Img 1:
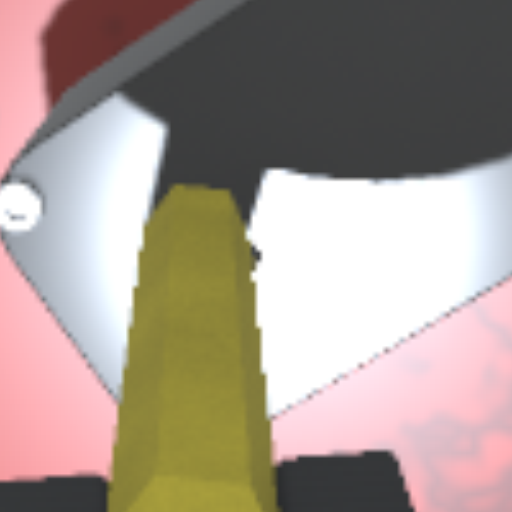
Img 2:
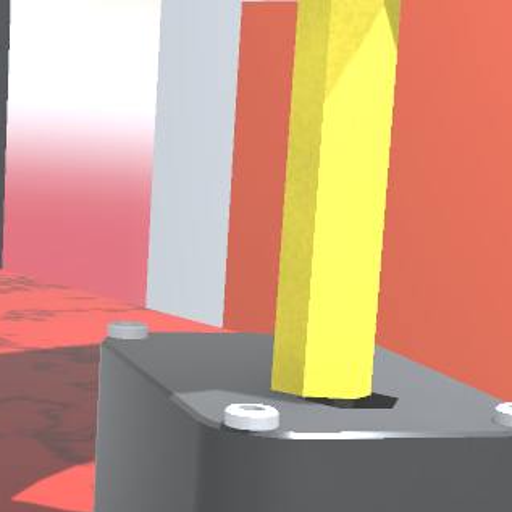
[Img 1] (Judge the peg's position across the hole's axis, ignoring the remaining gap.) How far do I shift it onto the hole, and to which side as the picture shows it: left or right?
2 mm to the right

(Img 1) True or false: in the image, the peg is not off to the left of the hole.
False

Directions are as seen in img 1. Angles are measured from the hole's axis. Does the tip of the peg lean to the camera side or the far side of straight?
It leans to the far side, by 2°.

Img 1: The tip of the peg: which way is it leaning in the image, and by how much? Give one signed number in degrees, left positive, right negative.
4°

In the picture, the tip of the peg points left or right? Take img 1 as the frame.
left

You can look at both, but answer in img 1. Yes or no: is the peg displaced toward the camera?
Yes

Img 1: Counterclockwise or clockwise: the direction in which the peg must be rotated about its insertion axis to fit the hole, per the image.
counterclockwise

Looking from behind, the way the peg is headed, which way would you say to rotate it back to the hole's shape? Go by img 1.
Counterclockwise.
